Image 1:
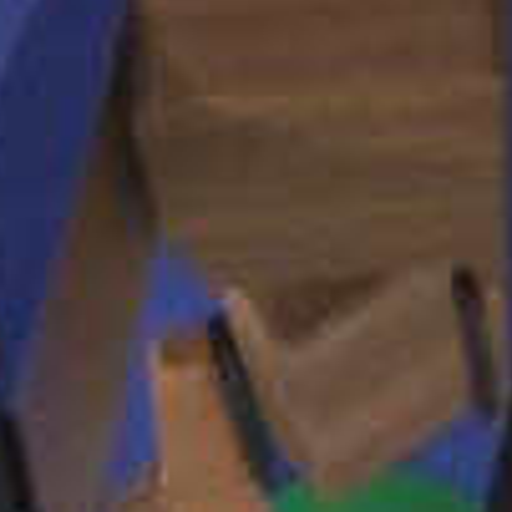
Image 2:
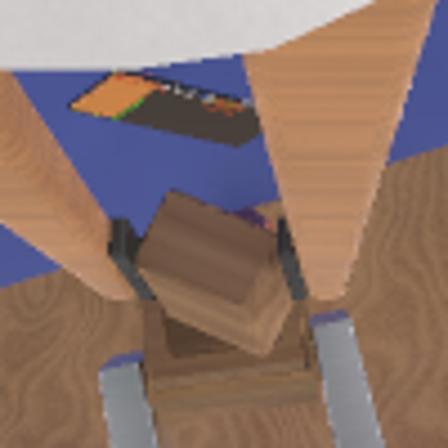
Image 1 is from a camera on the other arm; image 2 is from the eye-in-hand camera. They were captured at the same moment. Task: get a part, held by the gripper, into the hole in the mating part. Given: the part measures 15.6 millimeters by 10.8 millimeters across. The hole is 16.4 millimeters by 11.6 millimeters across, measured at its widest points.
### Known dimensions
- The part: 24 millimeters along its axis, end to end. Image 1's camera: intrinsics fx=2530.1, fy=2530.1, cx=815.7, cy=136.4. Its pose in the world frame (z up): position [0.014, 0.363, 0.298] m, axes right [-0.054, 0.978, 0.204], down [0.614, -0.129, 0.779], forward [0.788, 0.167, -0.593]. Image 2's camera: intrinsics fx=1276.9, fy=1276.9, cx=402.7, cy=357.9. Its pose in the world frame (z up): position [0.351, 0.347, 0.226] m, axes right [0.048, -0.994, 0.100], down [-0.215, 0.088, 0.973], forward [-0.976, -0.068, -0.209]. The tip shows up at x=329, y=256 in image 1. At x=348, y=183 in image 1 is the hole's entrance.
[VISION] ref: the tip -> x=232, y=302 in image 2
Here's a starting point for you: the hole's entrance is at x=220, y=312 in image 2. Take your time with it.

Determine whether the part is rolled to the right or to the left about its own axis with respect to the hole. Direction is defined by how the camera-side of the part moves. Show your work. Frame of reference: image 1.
Across its tip, its midline runs from x=253, y=307 to x=403, y=207
Matched to the hole, that would run from x=237, y=267 to x=420, y=245
So it's rolled about 33° to the right
Answer: right
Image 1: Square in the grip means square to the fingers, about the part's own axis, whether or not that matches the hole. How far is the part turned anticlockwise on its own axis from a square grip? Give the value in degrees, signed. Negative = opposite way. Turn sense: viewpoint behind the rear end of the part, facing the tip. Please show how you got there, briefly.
Across its tip, its midline runs from x=253, y=307 to x=403, y=207
Square in the fingers, that would run from x=238, y=278 to x=418, y=234
So it's rolled about 24° clockwise
Answer: -24
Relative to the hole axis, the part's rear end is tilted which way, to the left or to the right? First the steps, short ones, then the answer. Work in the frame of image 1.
Tip at x=329, y=256
20 mm back along its center line: x=363, y=387
If it were straight, that would be at x=351, y=386
The difference has a component of 11.0 px to the right
At about 11.95 px/mm, that's 11.0 / 11.95 = 0.9 mm
Its rear end leans asin(0.9 / 20) = 3° that way, so its tip points to the left
Answer: right
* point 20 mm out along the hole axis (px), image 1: x=370, y=322
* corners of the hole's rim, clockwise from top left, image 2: x=159, y=282, x=271, y=266, x=282, y=343, x=168, y=358
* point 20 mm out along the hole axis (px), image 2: x=206, y=269
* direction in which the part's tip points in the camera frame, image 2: [0.00, 0.22, 0.97]
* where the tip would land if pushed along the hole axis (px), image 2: x=237, y=318
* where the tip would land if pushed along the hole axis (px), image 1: x=319, y=199
